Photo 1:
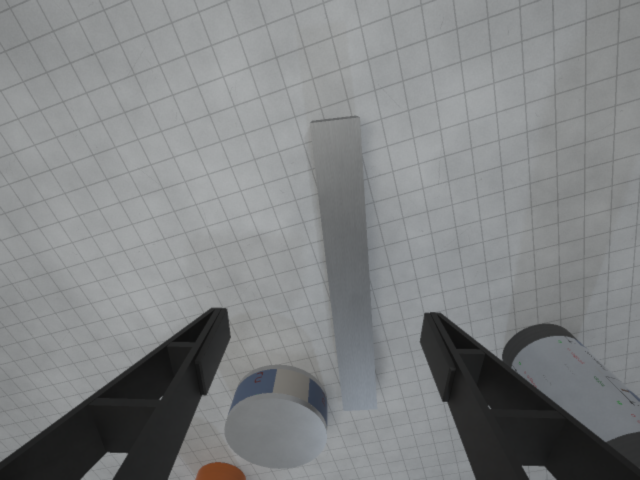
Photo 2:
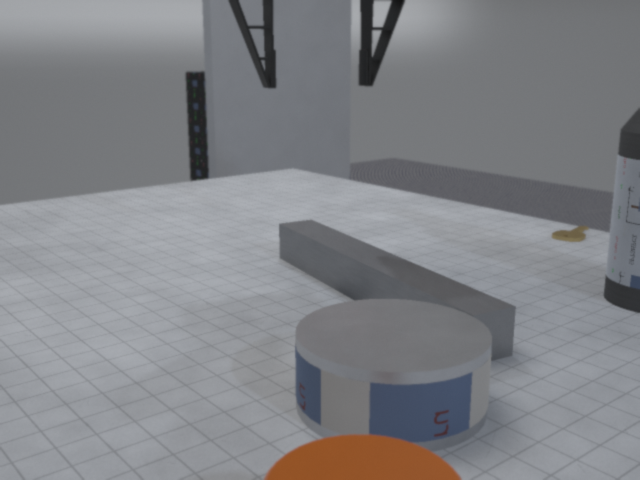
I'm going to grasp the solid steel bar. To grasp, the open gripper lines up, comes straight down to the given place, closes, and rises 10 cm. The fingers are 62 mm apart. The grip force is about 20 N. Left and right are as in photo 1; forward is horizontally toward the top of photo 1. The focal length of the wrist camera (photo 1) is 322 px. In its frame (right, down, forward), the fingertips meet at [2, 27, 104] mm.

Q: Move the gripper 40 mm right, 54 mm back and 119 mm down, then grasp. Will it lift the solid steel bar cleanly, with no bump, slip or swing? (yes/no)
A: no

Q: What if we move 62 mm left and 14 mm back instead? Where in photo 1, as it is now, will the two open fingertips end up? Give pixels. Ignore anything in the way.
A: [56, 353] and [234, 357]

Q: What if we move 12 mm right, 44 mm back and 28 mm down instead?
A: [283, 364] and [420, 367]

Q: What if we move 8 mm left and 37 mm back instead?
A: [219, 403] and [387, 408]

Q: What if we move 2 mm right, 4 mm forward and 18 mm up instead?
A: [217, 353] and [449, 358]
